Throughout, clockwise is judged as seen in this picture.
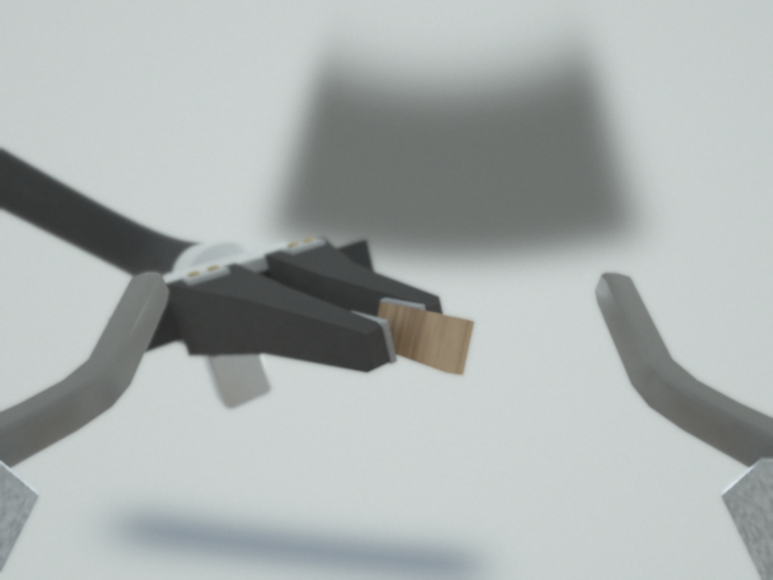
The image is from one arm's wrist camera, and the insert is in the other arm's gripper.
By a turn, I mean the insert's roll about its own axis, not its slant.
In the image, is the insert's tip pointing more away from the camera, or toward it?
toward
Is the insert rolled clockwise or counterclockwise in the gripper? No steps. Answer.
clockwise
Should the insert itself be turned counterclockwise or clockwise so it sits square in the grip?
counterclockwise
